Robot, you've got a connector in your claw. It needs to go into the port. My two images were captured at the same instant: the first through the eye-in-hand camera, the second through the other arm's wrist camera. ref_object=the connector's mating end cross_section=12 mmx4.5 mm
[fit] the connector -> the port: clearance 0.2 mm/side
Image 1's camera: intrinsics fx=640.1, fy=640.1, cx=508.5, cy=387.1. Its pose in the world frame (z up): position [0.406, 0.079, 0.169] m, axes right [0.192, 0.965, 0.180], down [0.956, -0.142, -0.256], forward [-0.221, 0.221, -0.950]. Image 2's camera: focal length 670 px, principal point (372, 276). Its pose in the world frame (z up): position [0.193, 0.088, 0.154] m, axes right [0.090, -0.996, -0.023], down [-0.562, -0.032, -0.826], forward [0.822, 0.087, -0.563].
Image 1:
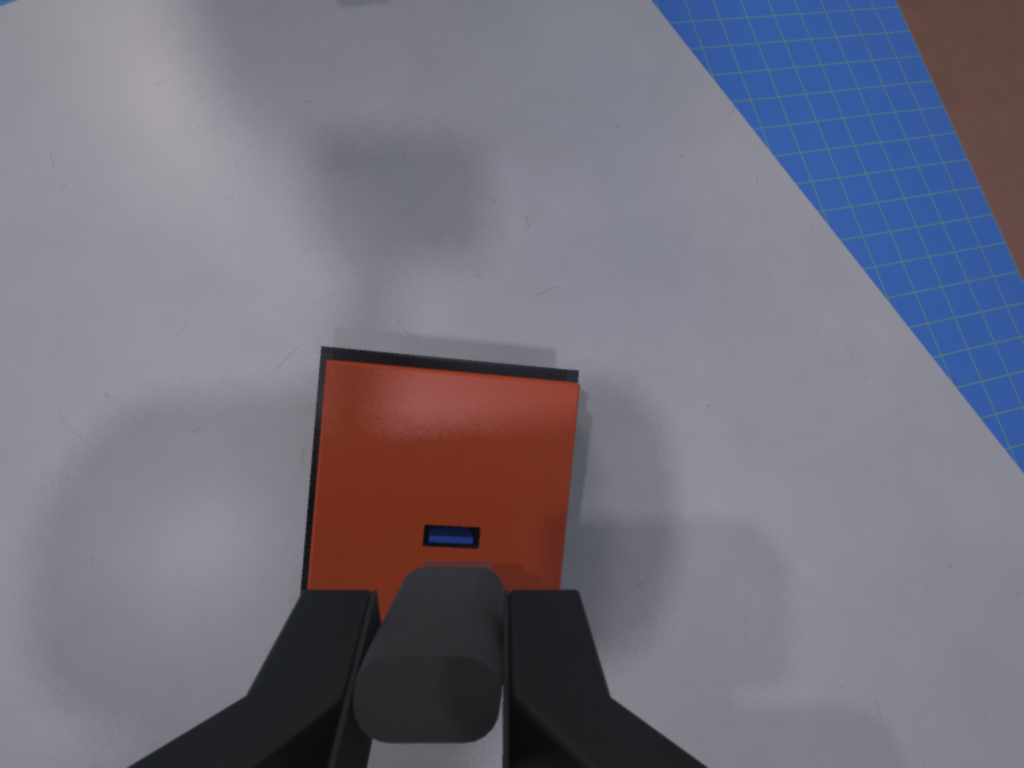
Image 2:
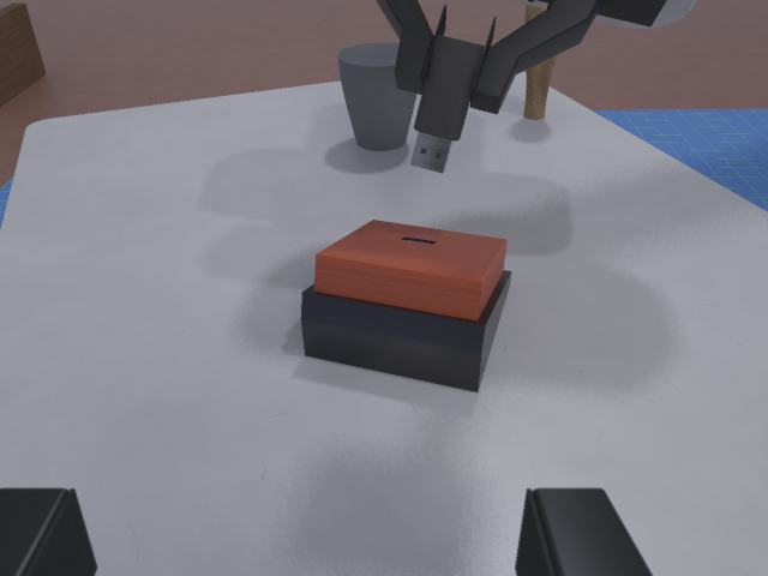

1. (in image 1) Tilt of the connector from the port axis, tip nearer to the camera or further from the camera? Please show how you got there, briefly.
Tip at (458, 572)
30 mm back along its center line: (440, 645)
If it were straight, that would be at (477, 648)
The difference has a component of 12.2 px nearer to the camera
At about 7.44 px/mm, that's 12.2 / 7.44 = 1.6 mm
Its tail end leans asin(1.6 / 30) = 3° that way, so its tip points further from the camera
=> further

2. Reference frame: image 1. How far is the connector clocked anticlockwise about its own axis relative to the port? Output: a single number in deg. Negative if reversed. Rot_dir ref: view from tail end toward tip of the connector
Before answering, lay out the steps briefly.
Across its tip, its midline runs from (424, 572) to (492, 572)
Matched to the port, that would run from (424, 569) to (492, 575)
So it's rolled about 5° anticlockwise
=> 5

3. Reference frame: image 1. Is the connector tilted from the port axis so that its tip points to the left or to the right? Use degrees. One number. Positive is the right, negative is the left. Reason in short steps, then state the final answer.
Tip at (458, 572)
30 mm back along its center line: (440, 645)
If it were straight, that would be at (477, 648)
The difference has a component of 35.3 px to the left
At about 7.83 px/mm, that's 35.3 / 7.83 = 4.5 mm
Its tail end leans asin(4.5 / 30) = 9° that way, so its tip points to the right
=> 9

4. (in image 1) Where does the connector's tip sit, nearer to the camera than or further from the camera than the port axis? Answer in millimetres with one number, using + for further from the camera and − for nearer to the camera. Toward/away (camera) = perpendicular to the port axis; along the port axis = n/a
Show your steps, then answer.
Image 1: tip at (458, 572), port at (451, 536)
Image 2: tip at (427, 168), port at (418, 240)
Let g be the gap along the axis, d the offset away from image 1's camera, and s the offset to the right in image 1
s ≈ -0.4 mm
In image 1 it looks 6.3 mm out along the axis: 0.28 g + 0.96 d = 6.3
In image 2 it looks 25.6 mm out along the axis: 0.97 g + 0.24 d - 0.02 s = 25.6
Solving: g = 26.7 mm, d = -1.2 mm
=> -1.2

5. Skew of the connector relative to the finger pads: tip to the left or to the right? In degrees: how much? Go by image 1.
0 degrees
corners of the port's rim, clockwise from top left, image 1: (424, 524), (480, 527), (478, 549), (422, 546)
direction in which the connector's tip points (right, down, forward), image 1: [0.00, -0.03, 1.00]
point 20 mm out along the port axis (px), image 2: (424, 186)
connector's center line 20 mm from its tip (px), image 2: (442, 111)
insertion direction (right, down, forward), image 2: [-0.07, 0.95, 0.30]
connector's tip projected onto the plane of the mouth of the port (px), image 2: (420, 241)
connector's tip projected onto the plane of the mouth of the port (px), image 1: (448, 532)

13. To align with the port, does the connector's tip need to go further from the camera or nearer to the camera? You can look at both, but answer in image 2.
further

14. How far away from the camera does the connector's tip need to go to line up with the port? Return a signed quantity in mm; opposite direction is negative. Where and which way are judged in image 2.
1.2
